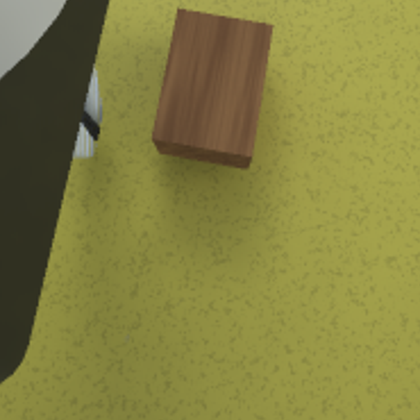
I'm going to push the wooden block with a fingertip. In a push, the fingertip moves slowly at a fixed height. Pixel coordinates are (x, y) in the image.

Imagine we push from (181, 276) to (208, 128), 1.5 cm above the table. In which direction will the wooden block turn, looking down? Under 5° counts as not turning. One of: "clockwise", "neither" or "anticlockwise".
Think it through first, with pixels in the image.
In the image, it goes mostly up.
The center of mass is at (214, 91).
The push's line passes through the center of mass.
Pushing up, through the center of mass, slides it with almost no turn.
Answer: neither
